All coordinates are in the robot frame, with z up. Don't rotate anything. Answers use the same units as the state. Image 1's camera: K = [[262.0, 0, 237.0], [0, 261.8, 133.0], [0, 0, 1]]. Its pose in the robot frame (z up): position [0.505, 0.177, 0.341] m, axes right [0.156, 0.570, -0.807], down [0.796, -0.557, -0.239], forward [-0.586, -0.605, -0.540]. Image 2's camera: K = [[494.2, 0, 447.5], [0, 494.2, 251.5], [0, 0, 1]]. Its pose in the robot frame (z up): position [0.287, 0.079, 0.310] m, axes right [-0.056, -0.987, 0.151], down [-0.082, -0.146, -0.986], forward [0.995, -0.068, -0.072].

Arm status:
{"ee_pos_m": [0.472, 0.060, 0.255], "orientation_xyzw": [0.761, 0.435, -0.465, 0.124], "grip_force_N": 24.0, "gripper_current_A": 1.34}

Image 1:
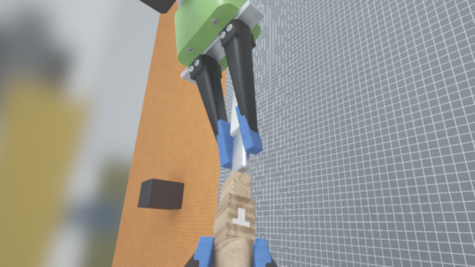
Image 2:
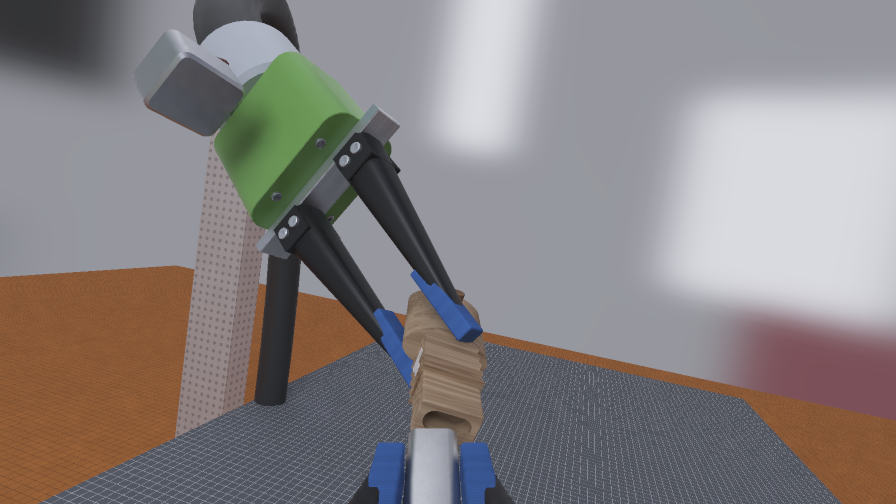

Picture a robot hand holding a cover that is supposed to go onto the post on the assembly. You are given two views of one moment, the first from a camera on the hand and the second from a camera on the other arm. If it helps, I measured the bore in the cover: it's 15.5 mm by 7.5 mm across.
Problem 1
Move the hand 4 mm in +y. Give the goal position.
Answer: [0.472, 0.064, 0.255]
